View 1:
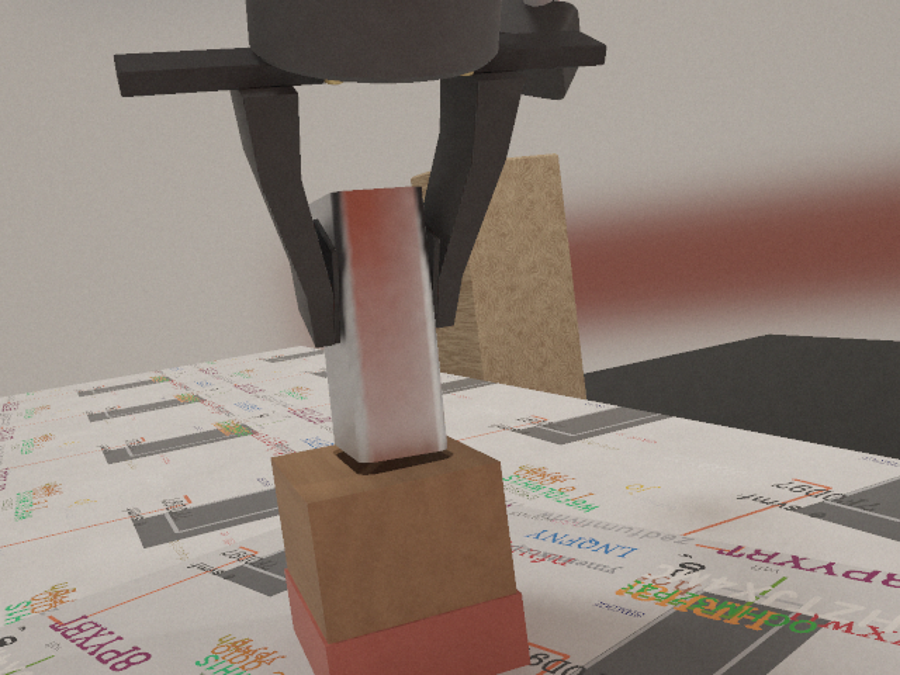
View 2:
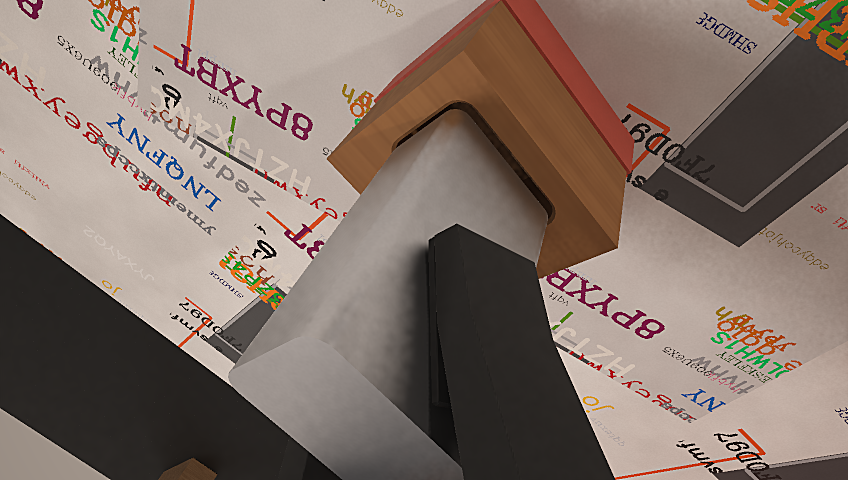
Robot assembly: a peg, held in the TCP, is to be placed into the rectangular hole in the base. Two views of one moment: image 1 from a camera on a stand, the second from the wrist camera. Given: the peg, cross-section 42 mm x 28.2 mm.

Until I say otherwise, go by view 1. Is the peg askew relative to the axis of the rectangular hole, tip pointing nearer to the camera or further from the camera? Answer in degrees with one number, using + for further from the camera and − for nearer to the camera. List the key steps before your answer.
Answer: If it were straight, the peg would be seen about 78° from end-on
It's seen about 79° from end-on
Its back end leans 79 - 78 = 1° further from the camera, so its tip points nearer to the camera
Answer: -1
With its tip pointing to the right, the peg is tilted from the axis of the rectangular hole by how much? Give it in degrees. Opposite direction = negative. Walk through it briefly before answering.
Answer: Tip at [388, 445]
50 mm back along its center line: [372, 290]
If it were straight, that would be at [366, 290]
The difference has a component of 5.6 px to the right
At about 3.18 px/mm, that's 5.6 / 3.18 = 1.8 mm
Its back end leans asin(1.8 / 50) = 2° that way, so its tip points to the left
Answer: -2
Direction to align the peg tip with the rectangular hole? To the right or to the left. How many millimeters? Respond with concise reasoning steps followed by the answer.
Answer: Tip at [388, 445], rectangular hole at [390, 453]
Gap along the axis ≈ 2.6 mm
Pushed straight in, it lands at [389, 453]
Its miss has a component of 1.0 px to the left
Scale that way ≈ 3.13 px/mm
Offset = 1.0 / 3.13 = 0.3 mm
Answer: 0.3 mm right
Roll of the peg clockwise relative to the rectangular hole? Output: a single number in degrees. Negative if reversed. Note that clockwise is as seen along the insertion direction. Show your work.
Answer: Across its tip, its midline runs from [345, 452] to [430, 438]
Matched to the rectangular hole, that would run from [345, 452] to [430, 438]
So it's rolled about 0°
Answer: 0
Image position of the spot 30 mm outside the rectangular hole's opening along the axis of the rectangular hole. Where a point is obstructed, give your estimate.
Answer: [377, 361]
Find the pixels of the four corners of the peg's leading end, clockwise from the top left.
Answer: [331, 442], [411, 429], [451, 449], [361, 464]
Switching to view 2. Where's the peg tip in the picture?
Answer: [468, 188]
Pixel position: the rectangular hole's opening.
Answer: [472, 182]
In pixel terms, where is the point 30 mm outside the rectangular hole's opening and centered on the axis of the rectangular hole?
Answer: [439, 250]
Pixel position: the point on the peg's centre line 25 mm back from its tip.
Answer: [443, 242]
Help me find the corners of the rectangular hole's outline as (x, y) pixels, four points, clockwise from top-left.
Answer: [388, 149], [462, 96], [559, 216], [480, 253]
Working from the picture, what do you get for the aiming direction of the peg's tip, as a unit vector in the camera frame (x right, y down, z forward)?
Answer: [0.30, -0.59, 0.75]
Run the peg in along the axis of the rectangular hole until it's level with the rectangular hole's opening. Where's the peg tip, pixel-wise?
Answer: [471, 183]
